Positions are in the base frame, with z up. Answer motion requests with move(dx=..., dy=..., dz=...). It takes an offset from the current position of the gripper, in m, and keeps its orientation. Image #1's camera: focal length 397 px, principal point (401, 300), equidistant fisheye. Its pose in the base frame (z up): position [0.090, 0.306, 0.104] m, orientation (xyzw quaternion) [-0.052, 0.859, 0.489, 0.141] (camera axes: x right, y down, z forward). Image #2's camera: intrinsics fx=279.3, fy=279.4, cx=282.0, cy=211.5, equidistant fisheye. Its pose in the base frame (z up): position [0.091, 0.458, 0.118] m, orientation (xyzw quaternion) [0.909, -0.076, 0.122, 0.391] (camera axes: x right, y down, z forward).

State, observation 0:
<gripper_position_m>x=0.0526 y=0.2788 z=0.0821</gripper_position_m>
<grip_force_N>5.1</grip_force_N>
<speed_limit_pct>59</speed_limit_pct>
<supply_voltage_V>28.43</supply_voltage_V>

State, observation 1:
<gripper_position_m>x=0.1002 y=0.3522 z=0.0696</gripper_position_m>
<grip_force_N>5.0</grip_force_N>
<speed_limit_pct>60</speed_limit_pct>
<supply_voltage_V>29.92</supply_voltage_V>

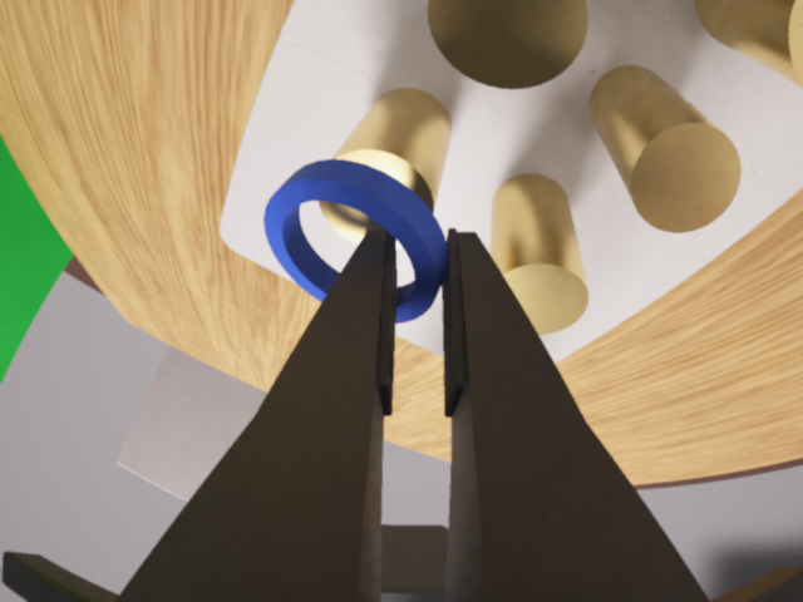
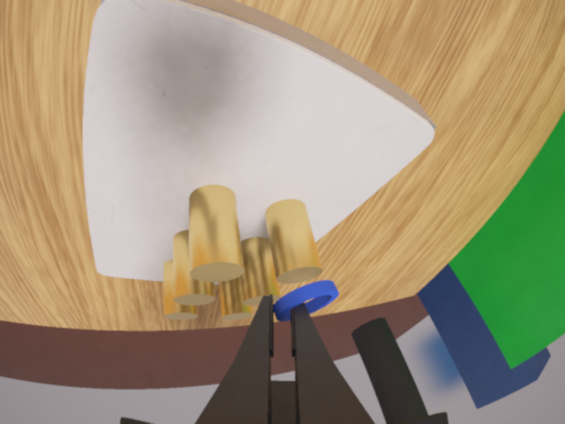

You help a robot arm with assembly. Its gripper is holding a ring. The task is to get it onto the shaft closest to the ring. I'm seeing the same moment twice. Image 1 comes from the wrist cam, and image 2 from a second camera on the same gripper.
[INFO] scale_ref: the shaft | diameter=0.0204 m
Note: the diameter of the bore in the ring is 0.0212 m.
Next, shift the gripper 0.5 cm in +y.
move(dx=0.0000, dy=0.0050, dz=0.0000)
